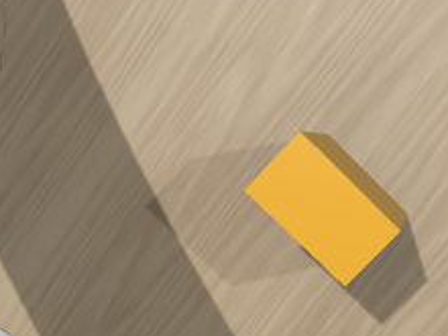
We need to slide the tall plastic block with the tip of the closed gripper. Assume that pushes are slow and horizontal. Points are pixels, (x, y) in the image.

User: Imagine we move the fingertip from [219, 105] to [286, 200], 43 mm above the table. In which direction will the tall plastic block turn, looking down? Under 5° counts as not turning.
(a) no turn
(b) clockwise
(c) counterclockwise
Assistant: c
